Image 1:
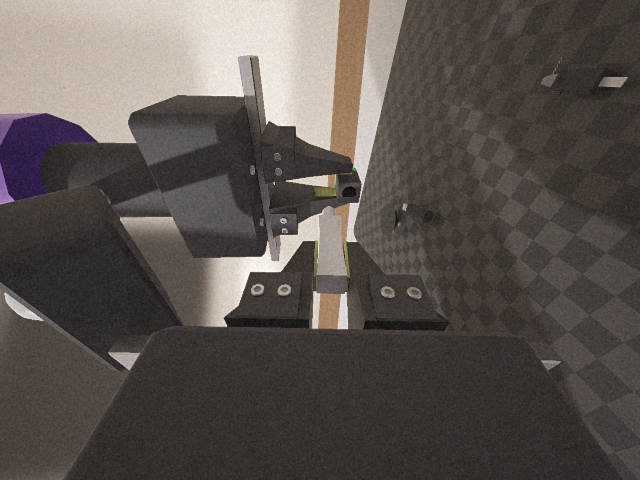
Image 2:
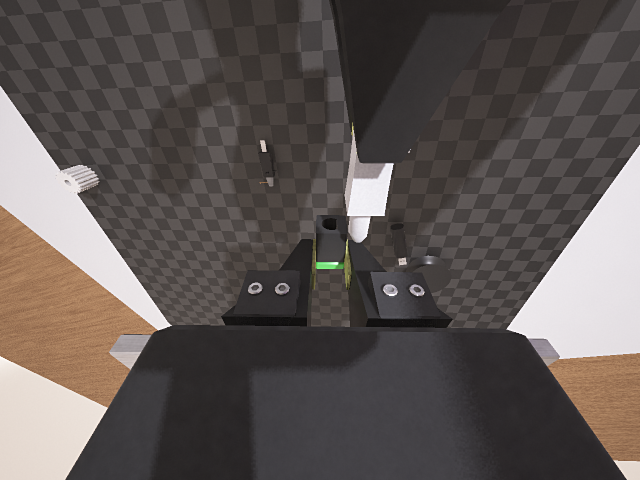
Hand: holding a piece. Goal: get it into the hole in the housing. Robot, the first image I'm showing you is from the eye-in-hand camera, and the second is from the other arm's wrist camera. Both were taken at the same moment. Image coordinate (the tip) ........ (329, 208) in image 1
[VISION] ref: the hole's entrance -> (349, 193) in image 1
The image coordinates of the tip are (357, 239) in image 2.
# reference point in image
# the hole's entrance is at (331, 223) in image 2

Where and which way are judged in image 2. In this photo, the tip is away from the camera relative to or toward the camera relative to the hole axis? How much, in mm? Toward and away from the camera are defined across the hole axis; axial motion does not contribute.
toward, 11 mm

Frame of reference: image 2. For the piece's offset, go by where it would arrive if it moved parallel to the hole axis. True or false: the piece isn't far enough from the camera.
True

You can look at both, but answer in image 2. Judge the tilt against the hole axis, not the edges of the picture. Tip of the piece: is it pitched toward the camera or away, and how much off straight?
Away, 3°

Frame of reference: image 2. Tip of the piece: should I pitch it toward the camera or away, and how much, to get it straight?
Toward, 3°
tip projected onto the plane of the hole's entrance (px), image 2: (357, 242)
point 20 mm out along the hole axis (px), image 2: (333, 183)
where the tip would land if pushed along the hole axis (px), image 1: (328, 207)
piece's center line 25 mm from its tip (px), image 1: (329, 232)
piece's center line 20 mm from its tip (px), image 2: (364, 197)

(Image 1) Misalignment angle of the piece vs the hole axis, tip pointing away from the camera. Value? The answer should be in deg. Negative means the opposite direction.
1
